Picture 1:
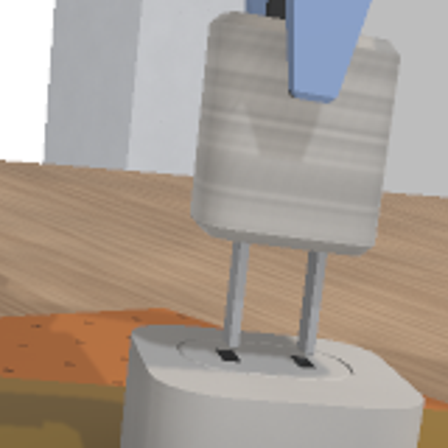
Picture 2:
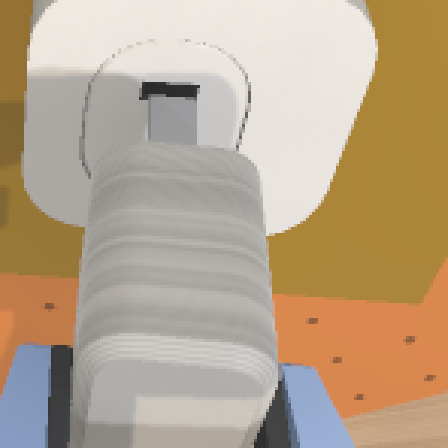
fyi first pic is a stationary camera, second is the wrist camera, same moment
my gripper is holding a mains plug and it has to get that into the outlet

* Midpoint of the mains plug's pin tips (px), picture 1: (268, 348)
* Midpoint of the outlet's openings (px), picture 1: (266, 358)
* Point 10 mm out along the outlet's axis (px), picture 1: (273, 300)
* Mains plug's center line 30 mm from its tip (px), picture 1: (289, 166)
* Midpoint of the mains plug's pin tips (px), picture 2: (164, 135)
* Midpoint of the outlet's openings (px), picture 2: (162, 128)
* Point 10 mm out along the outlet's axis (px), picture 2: (164, 173)
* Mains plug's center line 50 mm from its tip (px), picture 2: (163, 422)
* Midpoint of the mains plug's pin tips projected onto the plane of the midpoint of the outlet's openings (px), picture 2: (164, 128)
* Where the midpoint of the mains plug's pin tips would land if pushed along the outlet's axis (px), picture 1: (266, 359)

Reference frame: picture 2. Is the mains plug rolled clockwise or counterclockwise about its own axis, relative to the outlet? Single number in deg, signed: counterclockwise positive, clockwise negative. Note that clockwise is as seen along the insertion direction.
0

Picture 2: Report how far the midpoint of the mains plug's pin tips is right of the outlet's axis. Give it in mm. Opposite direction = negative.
0.3

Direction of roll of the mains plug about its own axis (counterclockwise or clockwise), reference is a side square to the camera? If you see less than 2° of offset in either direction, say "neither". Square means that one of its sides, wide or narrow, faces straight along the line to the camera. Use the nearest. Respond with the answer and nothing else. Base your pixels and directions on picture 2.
Clockwise

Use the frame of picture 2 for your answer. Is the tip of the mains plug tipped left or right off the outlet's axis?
Right

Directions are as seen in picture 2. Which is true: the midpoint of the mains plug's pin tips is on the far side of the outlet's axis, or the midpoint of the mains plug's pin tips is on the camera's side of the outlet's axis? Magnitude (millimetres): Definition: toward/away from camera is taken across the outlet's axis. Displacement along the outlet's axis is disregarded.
0.0 mm

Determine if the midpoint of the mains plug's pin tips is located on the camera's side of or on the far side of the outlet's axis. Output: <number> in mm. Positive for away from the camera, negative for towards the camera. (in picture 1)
-0.3
